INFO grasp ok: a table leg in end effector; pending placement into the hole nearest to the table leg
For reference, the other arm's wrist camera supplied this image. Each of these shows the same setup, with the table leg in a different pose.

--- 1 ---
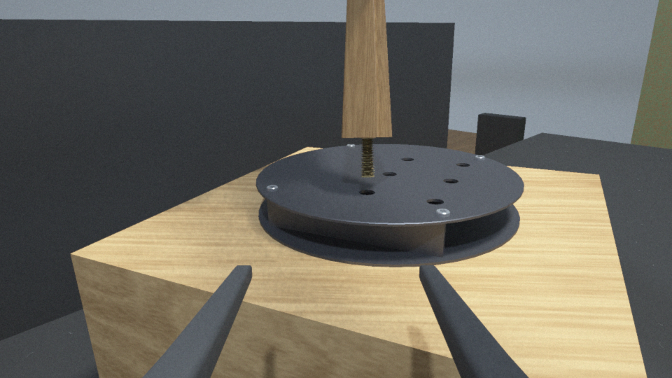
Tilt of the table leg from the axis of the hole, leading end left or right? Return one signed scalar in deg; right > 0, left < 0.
1
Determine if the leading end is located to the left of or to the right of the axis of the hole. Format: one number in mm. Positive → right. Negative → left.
0.3
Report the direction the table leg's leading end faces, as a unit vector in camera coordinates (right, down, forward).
[0.02, 0.99, 0.12]

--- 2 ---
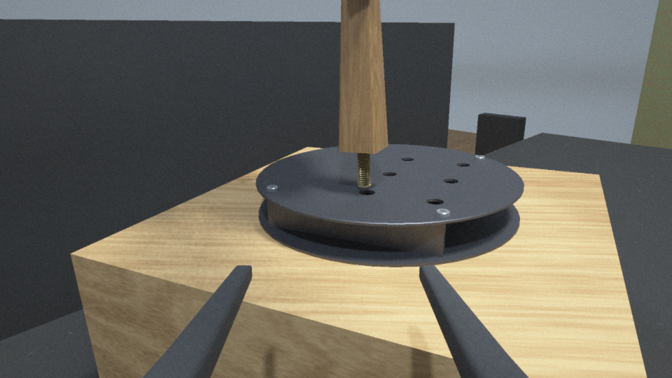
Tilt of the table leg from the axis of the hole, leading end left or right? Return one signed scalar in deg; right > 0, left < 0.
1
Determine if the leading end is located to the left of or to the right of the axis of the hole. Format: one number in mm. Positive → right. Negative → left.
-1.6
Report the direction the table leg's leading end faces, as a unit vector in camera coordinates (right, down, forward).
[0.04, 0.95, 0.30]

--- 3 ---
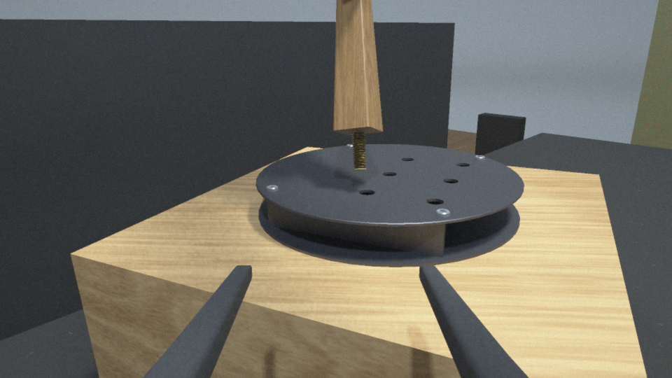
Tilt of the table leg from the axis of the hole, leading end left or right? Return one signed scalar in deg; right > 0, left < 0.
2
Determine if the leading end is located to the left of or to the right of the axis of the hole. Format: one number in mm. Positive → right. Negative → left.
-4.3
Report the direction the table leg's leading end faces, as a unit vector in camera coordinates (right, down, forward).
[0.03, 1.00, -0.03]

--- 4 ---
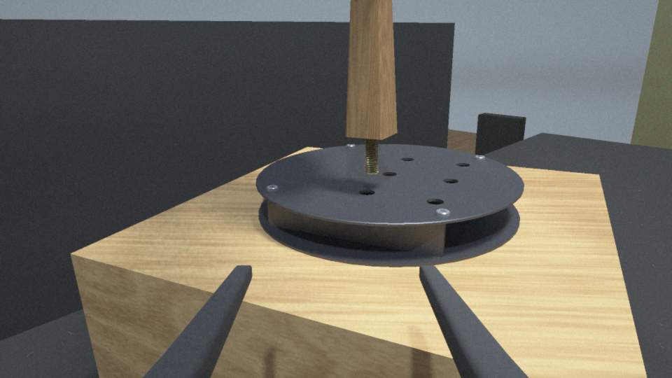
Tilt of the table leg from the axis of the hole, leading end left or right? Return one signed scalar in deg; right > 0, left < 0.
0
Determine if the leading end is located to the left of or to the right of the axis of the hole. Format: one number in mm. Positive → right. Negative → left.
2.7
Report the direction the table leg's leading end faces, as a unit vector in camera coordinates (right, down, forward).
[0.03, 0.95, 0.31]

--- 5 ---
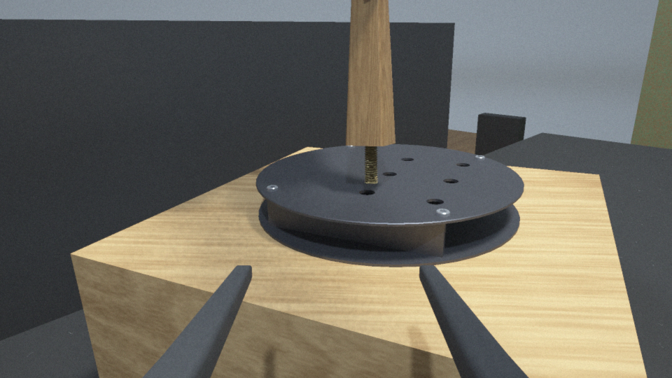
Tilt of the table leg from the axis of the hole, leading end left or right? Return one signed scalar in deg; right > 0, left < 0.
1
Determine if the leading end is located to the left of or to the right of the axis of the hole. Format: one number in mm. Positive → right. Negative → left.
2.4
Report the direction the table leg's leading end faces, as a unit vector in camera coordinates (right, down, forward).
[0.02, 0.98, 0.19]

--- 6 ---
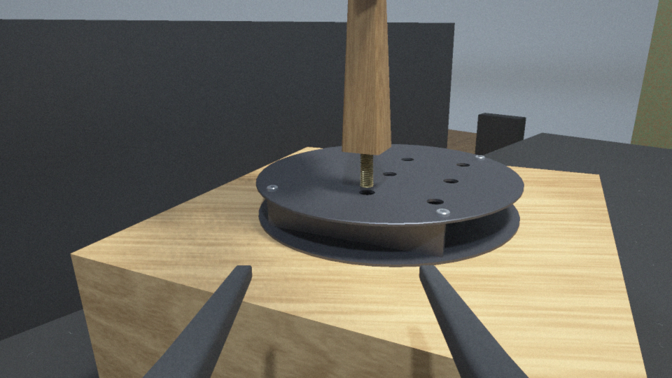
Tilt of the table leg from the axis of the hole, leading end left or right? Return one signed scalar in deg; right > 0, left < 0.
0
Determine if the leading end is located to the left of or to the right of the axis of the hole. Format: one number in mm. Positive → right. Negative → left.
-0.2
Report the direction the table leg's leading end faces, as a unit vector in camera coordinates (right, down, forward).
[0.02, 0.94, 0.33]

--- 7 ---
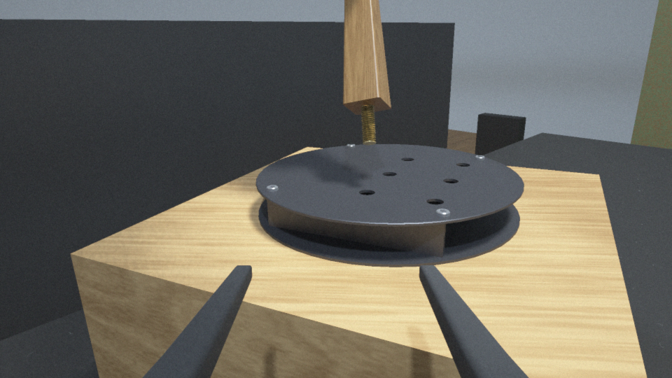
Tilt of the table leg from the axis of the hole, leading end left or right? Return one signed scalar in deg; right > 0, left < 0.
3
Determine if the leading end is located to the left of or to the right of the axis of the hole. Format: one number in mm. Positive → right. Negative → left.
1.3
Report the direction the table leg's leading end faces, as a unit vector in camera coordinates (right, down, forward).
[0.04, 0.99, -0.16]

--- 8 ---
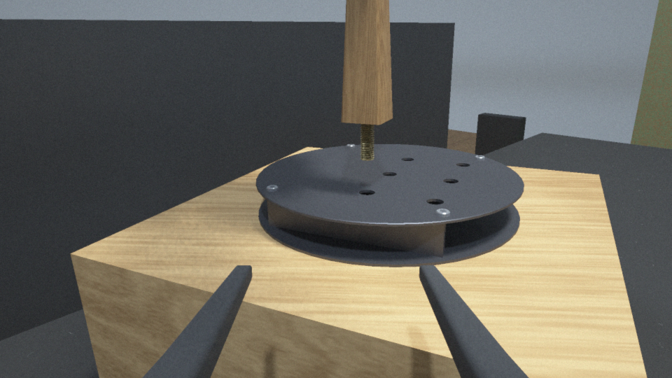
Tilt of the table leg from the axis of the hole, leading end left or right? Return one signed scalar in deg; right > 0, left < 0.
0
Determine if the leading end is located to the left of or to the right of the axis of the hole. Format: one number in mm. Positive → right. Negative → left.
0.0
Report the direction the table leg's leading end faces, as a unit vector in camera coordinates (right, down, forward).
[0.02, 0.94, 0.33]
